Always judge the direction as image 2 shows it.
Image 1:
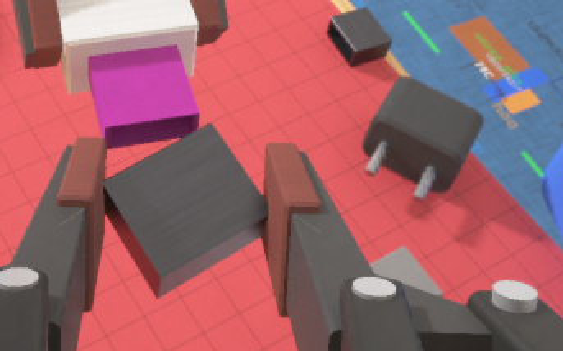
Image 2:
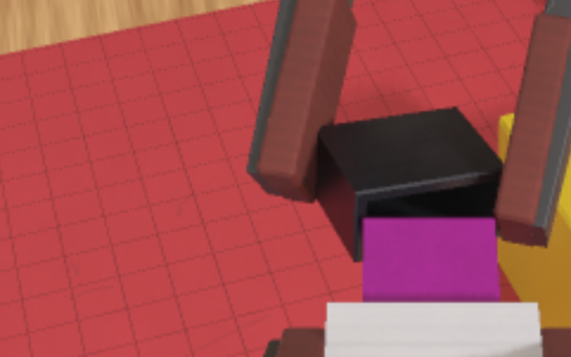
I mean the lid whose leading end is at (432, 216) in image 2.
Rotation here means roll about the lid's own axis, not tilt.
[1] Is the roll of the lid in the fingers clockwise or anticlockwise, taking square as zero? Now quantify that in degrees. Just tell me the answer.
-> Anticlockwise, 3°
